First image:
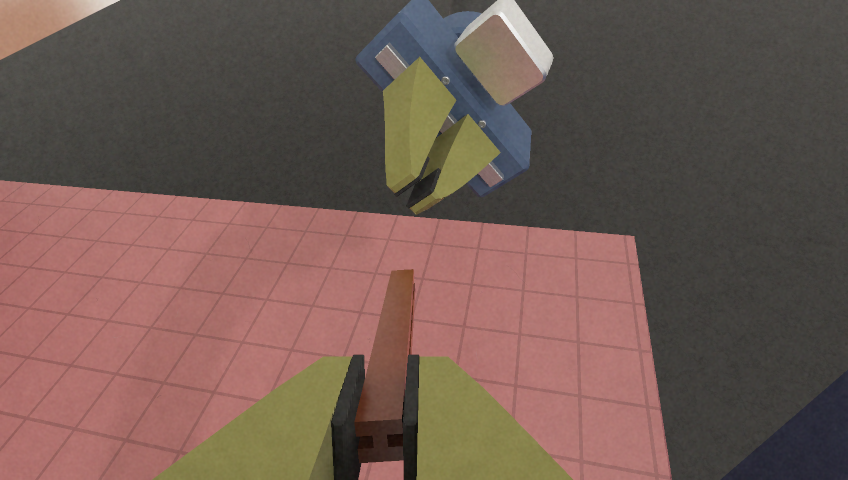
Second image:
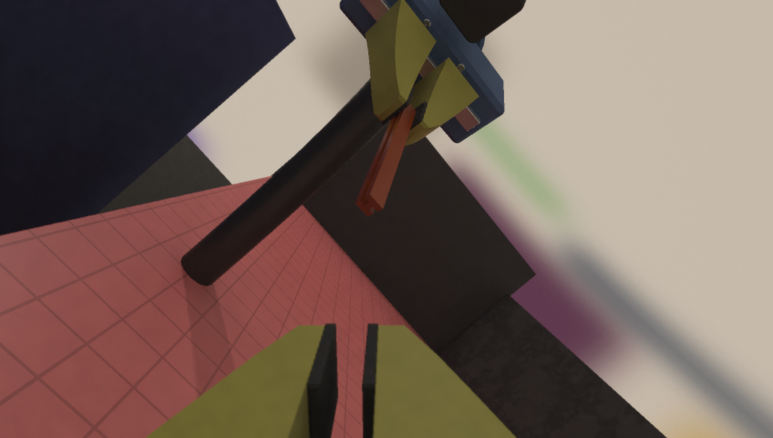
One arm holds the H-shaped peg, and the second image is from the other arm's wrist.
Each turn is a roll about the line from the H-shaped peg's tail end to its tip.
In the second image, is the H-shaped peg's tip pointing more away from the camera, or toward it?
Toward
